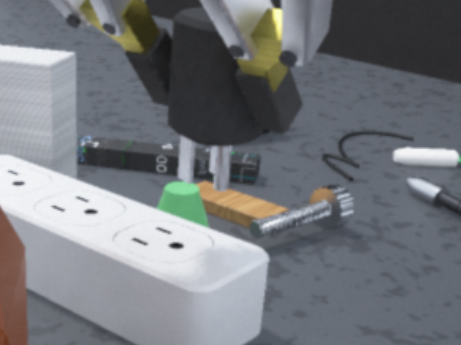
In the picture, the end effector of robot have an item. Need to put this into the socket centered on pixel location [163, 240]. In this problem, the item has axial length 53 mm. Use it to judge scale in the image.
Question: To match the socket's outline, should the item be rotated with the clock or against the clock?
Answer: against
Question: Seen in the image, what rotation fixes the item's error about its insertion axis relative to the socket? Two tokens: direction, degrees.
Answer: anticlockwise 17
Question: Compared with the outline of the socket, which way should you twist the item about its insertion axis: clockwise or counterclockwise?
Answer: Twist it counterclockwise.
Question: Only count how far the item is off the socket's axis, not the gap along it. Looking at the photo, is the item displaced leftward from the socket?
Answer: No
